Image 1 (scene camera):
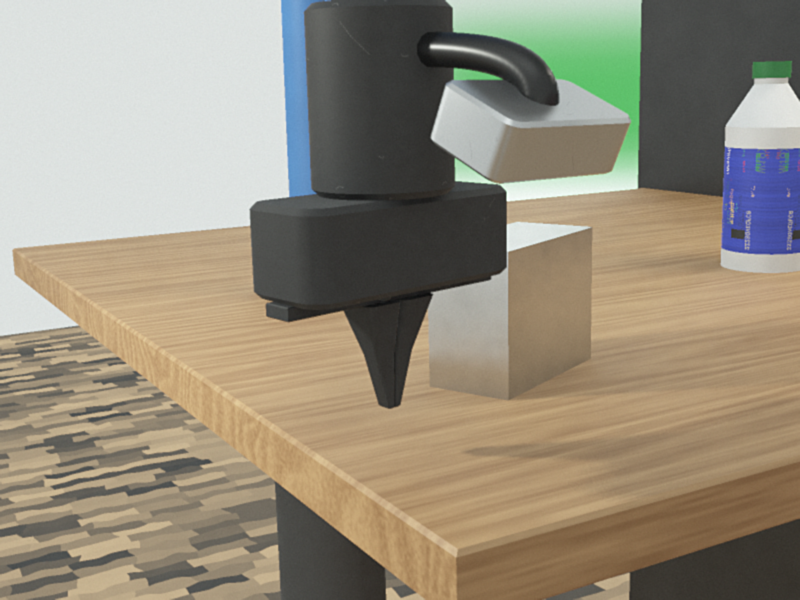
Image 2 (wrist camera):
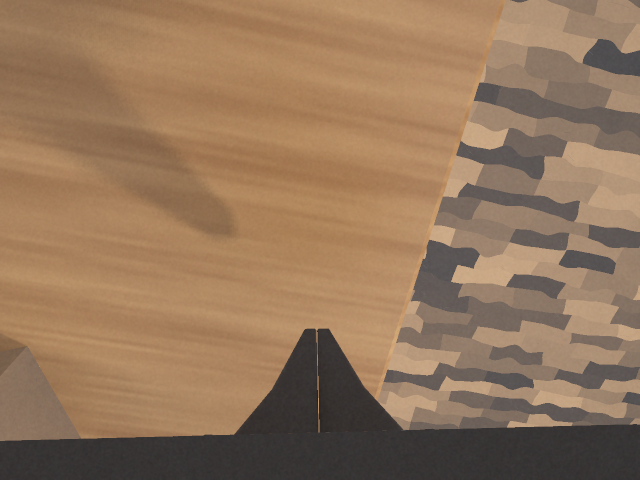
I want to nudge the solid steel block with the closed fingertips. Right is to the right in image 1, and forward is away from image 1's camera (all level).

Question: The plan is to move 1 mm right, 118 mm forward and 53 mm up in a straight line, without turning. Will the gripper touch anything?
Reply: No.
